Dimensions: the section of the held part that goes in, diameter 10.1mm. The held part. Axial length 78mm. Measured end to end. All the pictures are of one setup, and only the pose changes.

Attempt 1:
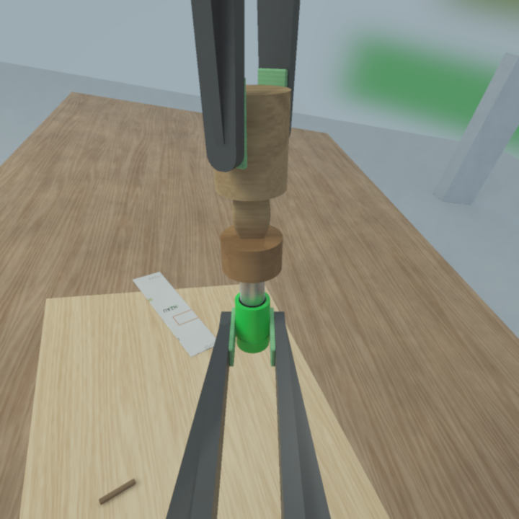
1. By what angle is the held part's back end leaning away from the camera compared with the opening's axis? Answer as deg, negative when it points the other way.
0
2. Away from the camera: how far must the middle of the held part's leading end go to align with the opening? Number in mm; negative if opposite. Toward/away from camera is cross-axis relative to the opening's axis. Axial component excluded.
0.0

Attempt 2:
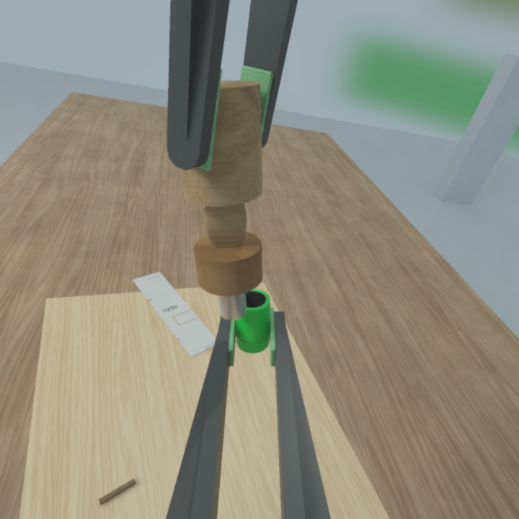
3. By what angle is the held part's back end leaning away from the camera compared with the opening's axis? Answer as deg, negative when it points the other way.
1
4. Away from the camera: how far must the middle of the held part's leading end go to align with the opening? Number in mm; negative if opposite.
11.2

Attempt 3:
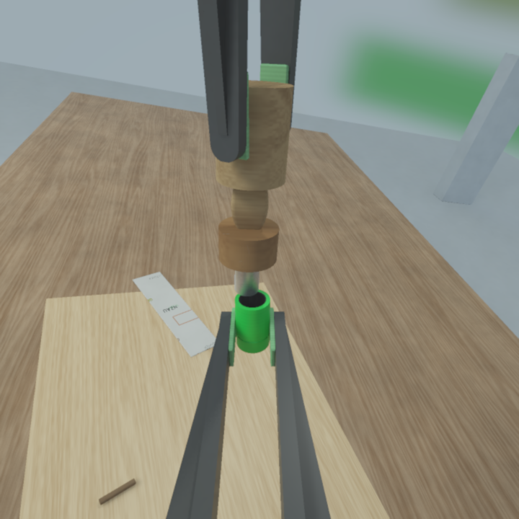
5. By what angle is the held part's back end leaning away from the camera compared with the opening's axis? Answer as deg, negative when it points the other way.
1
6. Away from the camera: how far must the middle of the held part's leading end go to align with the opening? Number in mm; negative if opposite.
-5.1

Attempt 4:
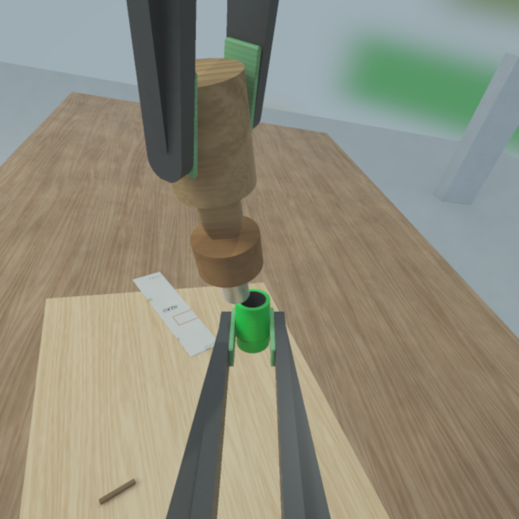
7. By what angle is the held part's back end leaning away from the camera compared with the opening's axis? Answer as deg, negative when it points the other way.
-10
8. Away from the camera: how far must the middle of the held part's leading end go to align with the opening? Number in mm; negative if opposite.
7.5

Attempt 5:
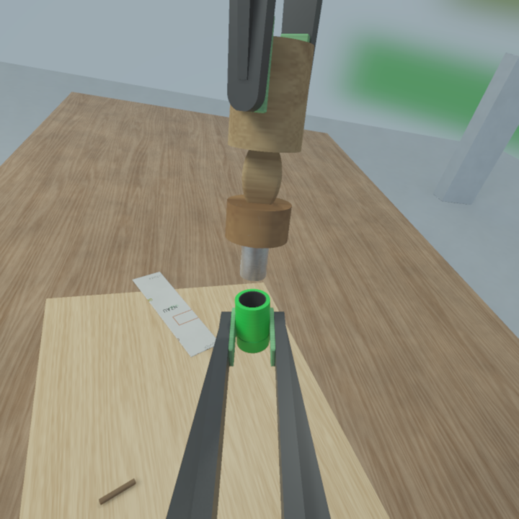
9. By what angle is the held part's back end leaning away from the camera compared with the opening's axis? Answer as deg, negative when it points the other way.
9
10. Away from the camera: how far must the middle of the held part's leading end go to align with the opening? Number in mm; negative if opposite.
2.6

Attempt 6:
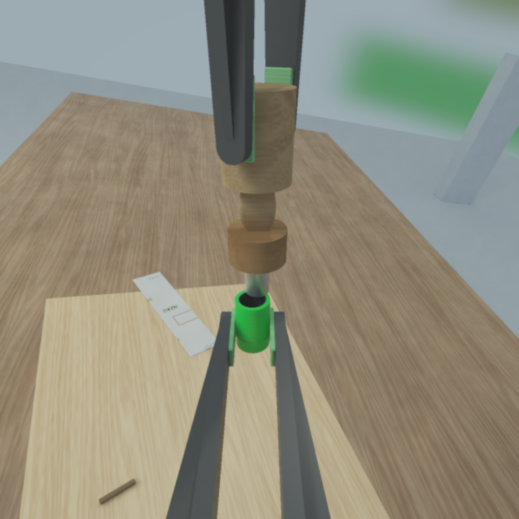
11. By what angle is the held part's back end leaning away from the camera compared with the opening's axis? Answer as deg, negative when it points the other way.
0
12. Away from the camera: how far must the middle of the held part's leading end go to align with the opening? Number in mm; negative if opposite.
-5.8

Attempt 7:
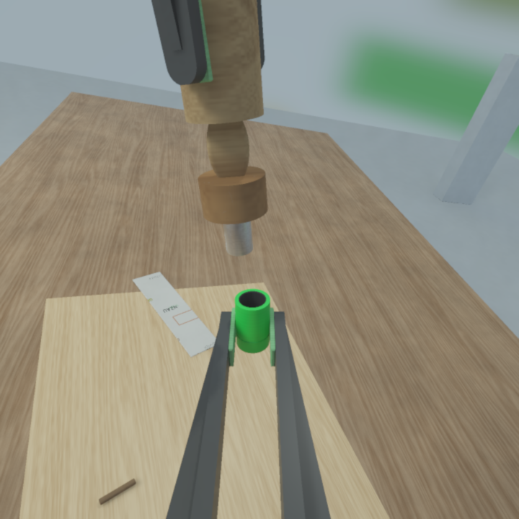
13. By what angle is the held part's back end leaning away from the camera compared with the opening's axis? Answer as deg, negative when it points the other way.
2
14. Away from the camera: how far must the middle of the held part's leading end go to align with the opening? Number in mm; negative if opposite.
-0.7

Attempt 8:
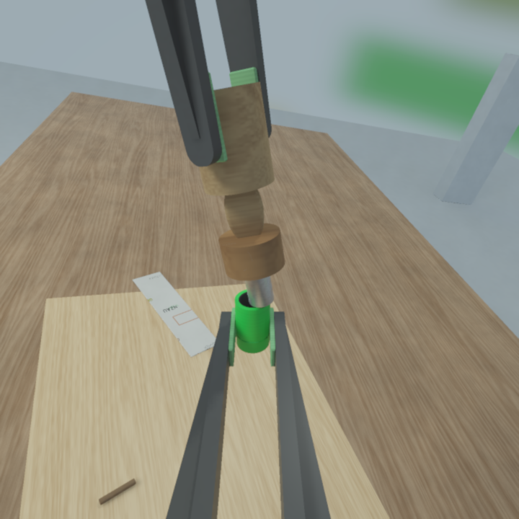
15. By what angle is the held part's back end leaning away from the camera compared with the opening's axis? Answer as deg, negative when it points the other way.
6
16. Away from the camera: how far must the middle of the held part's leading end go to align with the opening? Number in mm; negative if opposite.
2.6
